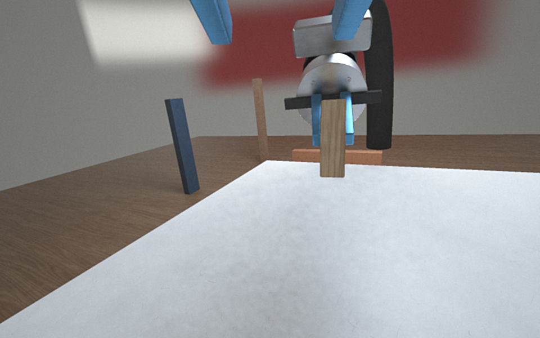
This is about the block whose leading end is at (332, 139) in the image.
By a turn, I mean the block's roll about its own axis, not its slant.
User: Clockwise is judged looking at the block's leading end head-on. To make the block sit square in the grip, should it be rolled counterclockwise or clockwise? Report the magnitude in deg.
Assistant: 2° counterclockwise
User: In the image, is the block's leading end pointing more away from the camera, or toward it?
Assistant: Toward
